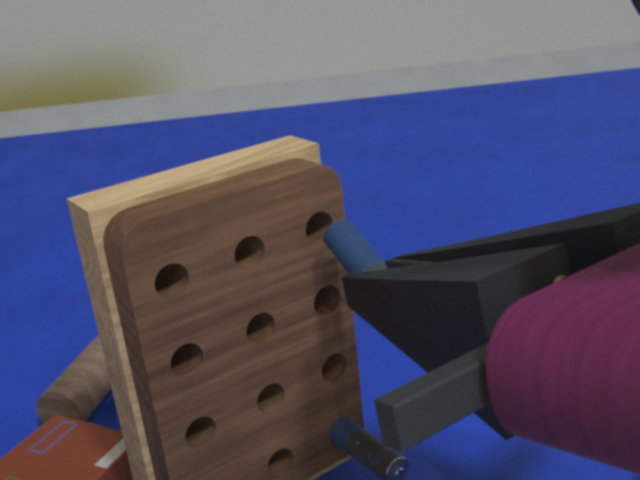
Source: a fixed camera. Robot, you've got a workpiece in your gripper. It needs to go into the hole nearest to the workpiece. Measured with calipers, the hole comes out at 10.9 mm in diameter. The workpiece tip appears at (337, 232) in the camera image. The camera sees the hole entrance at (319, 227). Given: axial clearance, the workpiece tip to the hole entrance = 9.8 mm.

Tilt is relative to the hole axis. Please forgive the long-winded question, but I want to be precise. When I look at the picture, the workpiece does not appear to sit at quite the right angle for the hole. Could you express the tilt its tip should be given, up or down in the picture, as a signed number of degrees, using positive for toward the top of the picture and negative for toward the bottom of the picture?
-22°
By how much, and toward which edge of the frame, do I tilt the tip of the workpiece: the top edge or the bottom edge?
22° toward the bottom edge
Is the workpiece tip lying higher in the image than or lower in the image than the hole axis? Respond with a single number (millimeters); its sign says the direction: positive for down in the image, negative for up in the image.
-0.7
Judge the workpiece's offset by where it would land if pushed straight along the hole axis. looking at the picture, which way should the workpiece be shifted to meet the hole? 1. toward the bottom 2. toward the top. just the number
1
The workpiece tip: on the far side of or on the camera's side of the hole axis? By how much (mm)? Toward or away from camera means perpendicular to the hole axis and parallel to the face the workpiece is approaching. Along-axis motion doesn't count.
Camera's side, 0.5 mm
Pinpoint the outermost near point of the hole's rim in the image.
(307, 222)
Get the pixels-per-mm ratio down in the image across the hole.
3.1
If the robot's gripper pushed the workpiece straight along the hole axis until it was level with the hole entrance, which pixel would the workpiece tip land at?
(319, 225)
